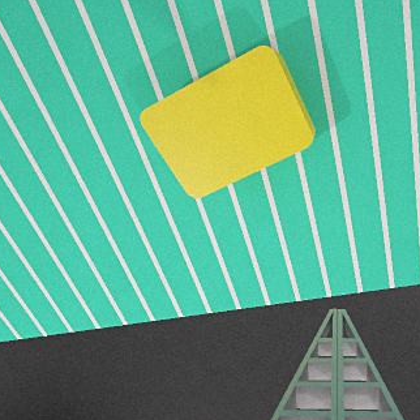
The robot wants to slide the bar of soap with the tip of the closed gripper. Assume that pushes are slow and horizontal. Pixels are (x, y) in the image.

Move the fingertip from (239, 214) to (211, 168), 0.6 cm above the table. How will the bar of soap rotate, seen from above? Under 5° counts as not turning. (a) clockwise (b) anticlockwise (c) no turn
a

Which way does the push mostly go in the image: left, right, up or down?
up
